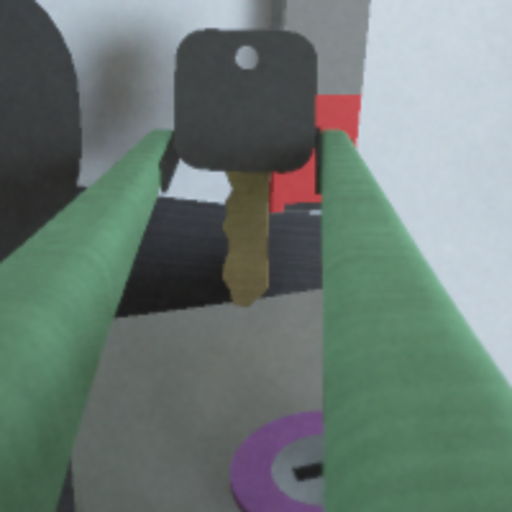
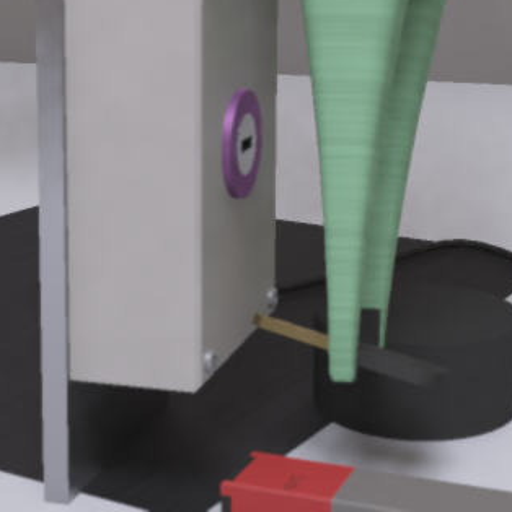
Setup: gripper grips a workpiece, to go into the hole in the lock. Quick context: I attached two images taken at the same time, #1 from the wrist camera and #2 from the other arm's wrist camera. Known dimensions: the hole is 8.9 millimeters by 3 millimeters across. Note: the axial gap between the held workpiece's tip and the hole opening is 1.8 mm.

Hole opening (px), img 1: (326, 468)
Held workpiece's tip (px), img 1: (241, 304)
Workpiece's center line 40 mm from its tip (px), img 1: (246, 73)
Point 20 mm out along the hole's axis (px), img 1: (325, 347)
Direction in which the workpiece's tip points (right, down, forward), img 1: [-0.03, 1.00, 0.08]
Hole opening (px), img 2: (246, 144)
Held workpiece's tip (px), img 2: (254, 318)
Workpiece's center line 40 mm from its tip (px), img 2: (411, 369)
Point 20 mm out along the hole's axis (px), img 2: (329, 149)
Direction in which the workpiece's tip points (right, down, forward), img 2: [-0.93, -0.26, 0.28]
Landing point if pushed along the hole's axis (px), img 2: (247, 317)
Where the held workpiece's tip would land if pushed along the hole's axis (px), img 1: (242, 313)

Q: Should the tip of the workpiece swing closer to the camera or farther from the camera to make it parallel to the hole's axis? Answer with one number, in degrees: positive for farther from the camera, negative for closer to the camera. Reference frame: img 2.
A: -3

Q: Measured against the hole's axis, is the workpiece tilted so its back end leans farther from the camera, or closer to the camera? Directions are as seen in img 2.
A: Closer

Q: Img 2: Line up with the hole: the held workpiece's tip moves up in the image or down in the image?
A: Up

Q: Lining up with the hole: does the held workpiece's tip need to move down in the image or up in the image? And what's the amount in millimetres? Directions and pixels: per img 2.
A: Up, 40.8 mm

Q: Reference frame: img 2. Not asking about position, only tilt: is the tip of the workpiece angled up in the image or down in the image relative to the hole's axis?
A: Up

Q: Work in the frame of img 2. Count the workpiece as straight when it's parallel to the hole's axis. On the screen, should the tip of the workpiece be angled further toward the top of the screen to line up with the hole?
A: No

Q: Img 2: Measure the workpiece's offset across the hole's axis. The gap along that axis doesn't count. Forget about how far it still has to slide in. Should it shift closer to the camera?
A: Yes

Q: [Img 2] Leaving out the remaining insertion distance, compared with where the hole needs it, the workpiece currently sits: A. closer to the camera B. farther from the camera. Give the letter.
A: B

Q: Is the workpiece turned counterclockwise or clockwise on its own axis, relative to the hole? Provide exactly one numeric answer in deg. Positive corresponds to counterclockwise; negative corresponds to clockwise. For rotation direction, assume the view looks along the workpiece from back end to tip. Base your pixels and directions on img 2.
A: -17

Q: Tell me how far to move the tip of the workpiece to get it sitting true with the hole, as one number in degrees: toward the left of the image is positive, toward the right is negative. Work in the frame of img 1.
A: -3°

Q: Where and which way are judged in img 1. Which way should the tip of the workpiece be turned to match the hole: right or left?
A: Right

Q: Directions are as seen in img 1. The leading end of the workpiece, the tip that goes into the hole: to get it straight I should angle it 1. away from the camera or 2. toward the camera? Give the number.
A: 1

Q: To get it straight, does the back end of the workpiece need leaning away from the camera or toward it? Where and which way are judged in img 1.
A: Toward the camera
